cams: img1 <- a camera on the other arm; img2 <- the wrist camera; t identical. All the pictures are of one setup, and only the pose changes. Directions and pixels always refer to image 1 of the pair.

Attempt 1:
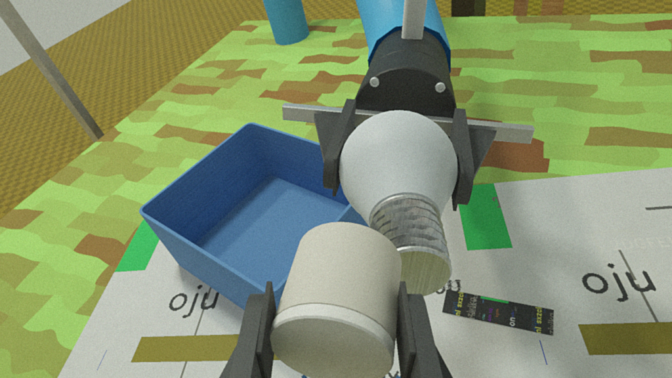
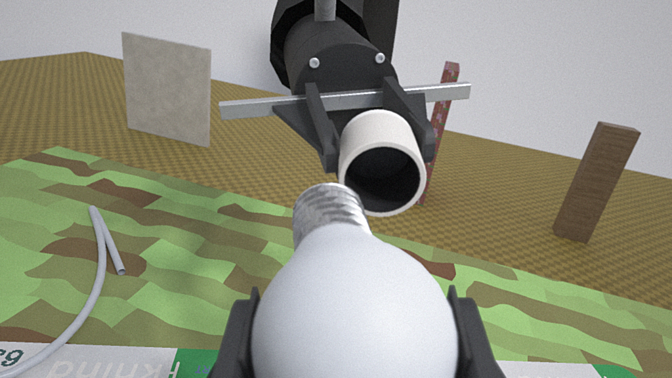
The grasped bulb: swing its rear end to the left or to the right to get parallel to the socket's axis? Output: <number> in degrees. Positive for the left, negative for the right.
-9
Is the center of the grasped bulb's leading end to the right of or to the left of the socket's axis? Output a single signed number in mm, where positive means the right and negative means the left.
20
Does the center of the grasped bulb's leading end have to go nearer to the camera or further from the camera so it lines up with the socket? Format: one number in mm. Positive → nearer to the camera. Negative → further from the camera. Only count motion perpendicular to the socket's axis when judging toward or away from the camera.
9
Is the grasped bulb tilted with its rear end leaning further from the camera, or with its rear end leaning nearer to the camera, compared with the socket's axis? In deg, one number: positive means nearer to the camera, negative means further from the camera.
-1
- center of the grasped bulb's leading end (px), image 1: (412, 275)
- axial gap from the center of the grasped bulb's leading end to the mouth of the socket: 5 mm

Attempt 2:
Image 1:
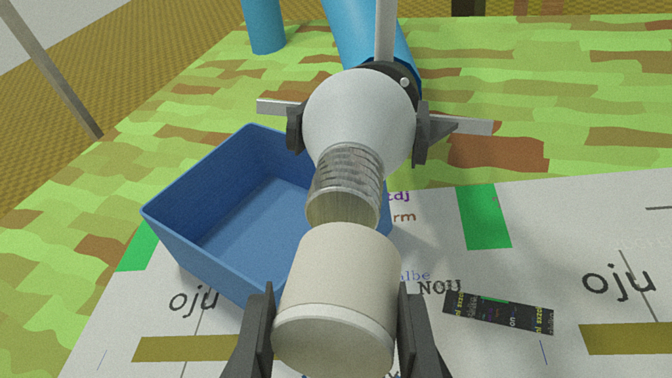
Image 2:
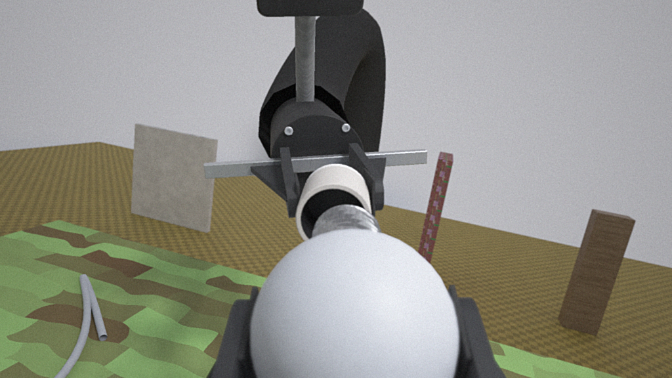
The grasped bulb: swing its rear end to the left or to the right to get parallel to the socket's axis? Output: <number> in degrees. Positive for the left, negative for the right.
-2
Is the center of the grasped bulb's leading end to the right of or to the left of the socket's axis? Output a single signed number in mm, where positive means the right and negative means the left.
-5
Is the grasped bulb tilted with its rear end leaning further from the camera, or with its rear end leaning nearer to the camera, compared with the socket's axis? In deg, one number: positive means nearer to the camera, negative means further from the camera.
0
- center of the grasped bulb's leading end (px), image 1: (341, 217)
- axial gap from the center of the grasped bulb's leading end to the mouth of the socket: 16 mm

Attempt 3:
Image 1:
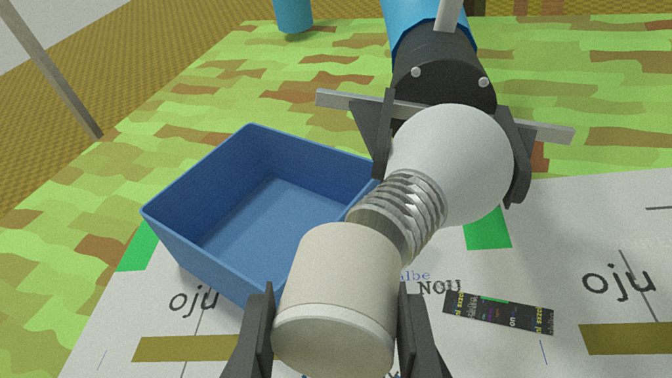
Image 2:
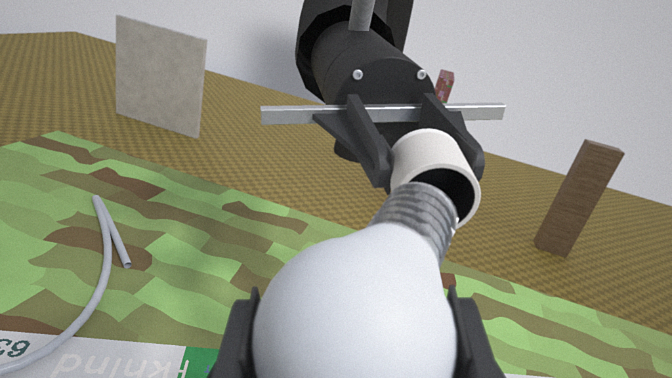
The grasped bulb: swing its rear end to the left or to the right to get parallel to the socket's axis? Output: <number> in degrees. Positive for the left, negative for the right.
26
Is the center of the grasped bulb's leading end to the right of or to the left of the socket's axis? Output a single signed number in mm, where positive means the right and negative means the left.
7
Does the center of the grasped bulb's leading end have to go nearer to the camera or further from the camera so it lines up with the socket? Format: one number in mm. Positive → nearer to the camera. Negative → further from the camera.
-1
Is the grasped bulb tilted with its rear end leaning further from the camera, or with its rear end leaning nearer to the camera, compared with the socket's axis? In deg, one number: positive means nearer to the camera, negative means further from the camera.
-3
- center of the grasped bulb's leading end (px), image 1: (375, 241)
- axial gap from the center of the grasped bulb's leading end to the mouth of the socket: 8 mm
